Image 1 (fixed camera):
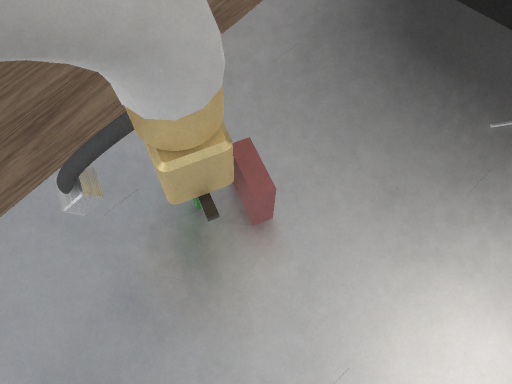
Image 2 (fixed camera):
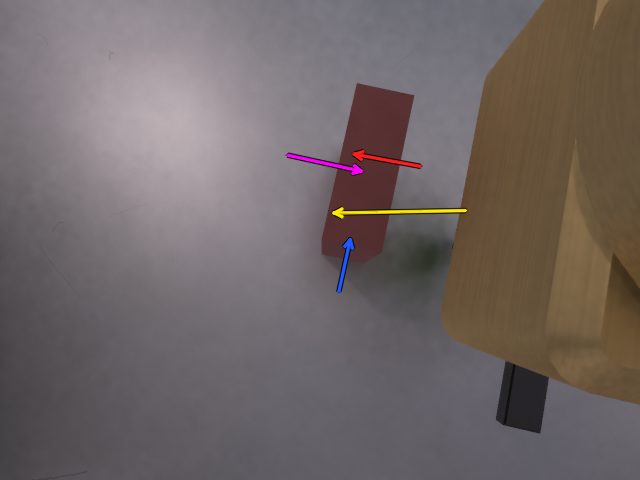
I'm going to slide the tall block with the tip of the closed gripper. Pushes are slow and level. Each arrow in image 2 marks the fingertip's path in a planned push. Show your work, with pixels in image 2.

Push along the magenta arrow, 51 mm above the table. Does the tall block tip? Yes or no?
Center of mass: (360, 187)
Path: (288, 155) to (361, 171)
The push is 51 mm up, and the edge of the base is 11 mm past the center of mass.
Tipping takes table friction over about 0.2, and most tables have more.
Answer: Yes
